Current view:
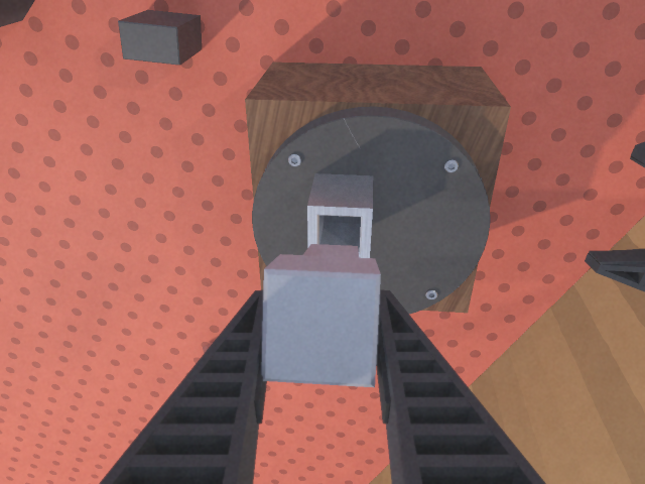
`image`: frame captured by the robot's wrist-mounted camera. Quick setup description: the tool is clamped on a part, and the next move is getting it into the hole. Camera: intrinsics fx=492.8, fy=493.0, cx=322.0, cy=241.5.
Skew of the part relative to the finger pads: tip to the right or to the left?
Right

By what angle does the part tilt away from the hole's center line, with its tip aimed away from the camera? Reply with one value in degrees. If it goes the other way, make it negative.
27

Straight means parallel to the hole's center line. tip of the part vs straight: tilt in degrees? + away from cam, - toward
+27°

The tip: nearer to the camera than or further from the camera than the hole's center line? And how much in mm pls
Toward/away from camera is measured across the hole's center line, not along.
6.4 mm nearer

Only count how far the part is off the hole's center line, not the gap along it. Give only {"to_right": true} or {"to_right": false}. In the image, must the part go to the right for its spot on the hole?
{"to_right": true}

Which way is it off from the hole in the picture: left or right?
Left
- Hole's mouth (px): [339, 234]
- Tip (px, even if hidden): [333, 267]
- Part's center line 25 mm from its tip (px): [330, 279]
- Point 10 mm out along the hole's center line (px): [337, 247]
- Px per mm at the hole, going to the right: 2.2
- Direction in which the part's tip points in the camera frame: [0.06, -0.10, 0.99]
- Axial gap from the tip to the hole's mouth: 34.1 mm
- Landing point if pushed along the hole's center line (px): [339, 222]
